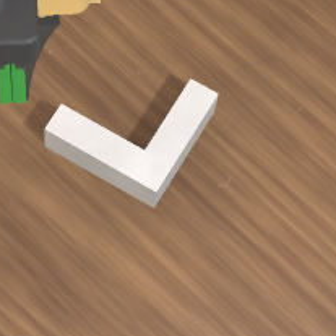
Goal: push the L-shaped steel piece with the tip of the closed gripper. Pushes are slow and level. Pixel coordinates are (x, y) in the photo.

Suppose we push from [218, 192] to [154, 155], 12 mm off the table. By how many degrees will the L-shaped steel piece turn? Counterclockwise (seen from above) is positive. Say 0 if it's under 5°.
0
